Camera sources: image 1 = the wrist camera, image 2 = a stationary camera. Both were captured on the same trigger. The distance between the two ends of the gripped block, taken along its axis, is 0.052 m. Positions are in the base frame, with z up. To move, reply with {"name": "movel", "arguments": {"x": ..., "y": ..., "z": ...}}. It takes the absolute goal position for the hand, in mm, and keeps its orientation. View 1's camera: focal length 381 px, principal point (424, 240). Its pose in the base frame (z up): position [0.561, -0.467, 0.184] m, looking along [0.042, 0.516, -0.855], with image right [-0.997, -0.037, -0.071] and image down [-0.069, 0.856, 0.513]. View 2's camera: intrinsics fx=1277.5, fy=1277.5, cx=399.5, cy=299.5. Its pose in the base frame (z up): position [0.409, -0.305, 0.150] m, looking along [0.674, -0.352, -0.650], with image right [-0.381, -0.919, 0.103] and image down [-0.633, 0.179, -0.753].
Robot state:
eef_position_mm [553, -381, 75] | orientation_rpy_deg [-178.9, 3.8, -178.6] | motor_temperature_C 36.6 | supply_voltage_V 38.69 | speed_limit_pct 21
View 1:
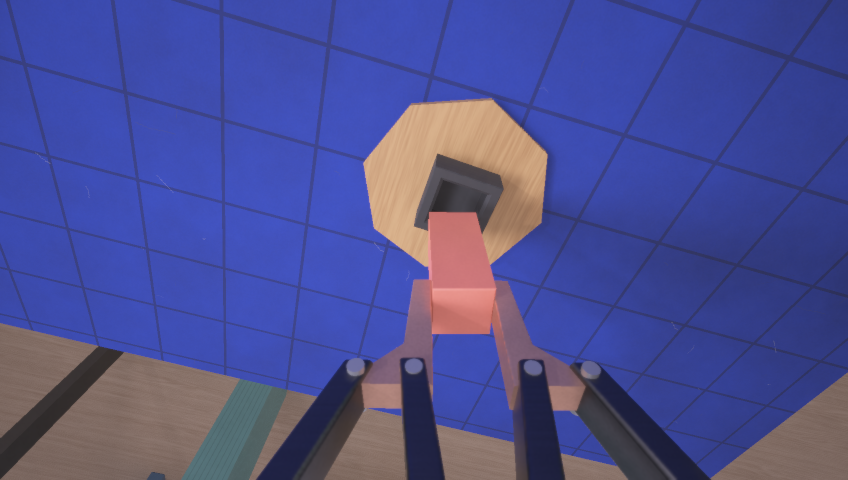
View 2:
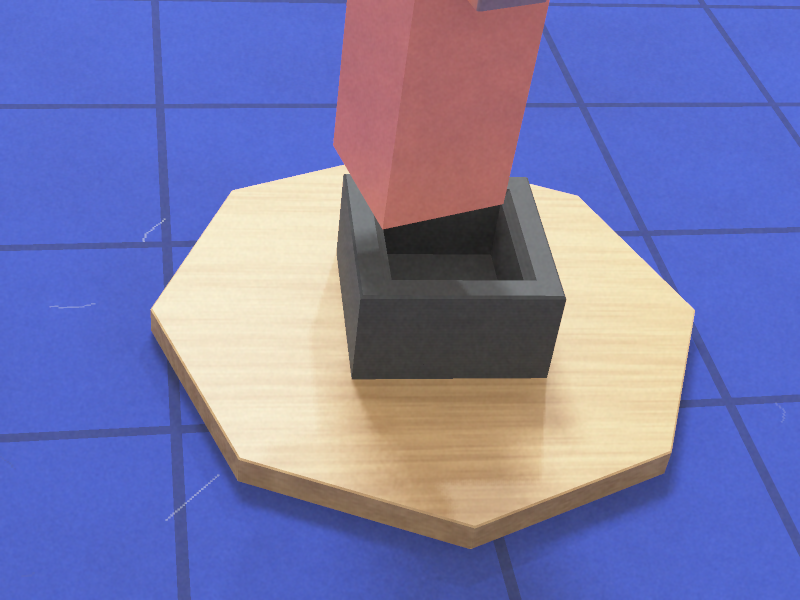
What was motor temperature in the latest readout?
36.6 C

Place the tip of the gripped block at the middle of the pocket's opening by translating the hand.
{"name": "movel", "arguments": {"x": 551, "y": -387, "z": 64}}

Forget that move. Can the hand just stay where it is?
{"name": "movel", "arguments": {"x": 553, "y": -381, "z": 75}}
